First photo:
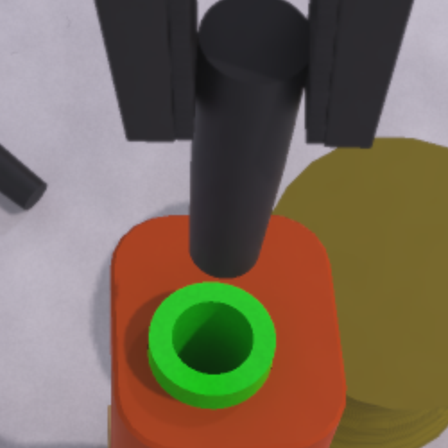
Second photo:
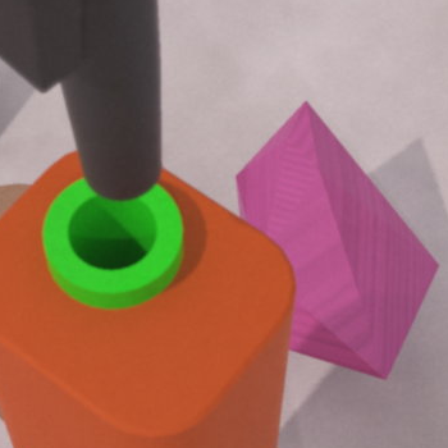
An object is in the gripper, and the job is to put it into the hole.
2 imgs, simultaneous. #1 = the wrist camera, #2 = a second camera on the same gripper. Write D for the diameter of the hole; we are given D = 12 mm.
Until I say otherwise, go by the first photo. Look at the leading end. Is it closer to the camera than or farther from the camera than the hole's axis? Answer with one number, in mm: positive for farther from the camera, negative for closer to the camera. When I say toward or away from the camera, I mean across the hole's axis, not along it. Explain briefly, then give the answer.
The first photo: leading end at (224, 247), hole at (212, 337)
The second photo: leading end at (122, 167), hole at (112, 230)
Let g be the gap along the axis, d the offset away from the first photo's camera, and s the offset to the right in the first photo
s ≈ -0.2 mm
In the first photo it looks 12.1 mm out along the axis: 0.46 g + 0.89 d = 12.1
In the second photo it looks 7.4 mm out along the axis: 0.5 g - 0.72 d - 0.48 s = 7.4
Solving: g = 19.6 mm, d = 3.5 mm
=> 3.5
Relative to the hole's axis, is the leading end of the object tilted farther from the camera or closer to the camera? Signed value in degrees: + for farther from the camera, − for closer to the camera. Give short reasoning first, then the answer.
If it were straight, the object would be seen about 32° from end-on
It's seen about 30° from end-on
Its tail end leans 32 - 30 = 2° closer to the camera, so its leading end points farther from the camera
=> 2
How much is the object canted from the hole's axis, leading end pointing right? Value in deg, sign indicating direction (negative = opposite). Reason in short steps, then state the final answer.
Leading end at (224, 247)
30 mm back along its center line: (244, 114)
If it were straight, that would be at (244, 108)
The difference has a component of 0.9 px right
At about 8.91 px/mm, that's 0.9 / 8.91 = 0.1 mm
Its tail end leans asin(0.1 / 30) = 0° that way
=> 0
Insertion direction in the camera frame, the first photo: [-0.11, 0.48, 0.87]
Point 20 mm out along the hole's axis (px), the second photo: (102, 148)
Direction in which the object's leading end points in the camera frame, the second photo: [0.08, 0.52, 0.85]
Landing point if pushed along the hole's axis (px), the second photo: (130, 246)
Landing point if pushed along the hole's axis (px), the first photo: (214, 316)
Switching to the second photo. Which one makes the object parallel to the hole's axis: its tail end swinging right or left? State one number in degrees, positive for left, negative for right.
-1
